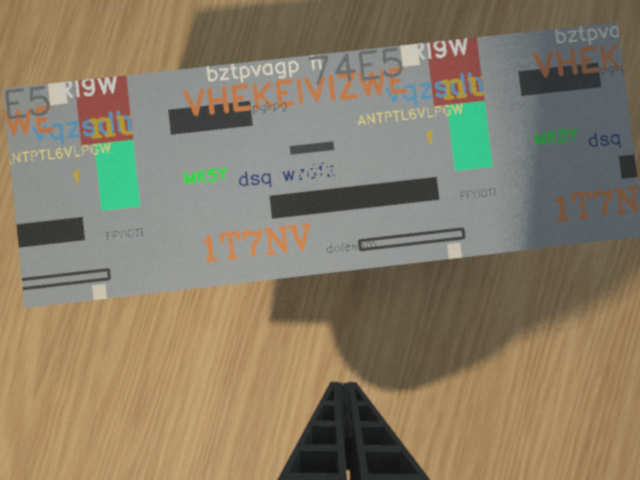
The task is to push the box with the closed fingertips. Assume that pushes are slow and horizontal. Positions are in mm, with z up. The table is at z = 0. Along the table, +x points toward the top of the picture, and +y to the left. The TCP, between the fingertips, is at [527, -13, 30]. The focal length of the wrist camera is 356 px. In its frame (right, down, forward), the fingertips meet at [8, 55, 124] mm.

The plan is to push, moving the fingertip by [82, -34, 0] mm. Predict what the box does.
It slides, and turns counterclockwise by about 20° (seen from above).

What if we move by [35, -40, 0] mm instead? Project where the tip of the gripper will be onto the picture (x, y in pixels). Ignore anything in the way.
[456, 298]

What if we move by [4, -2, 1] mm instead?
[349, 389]
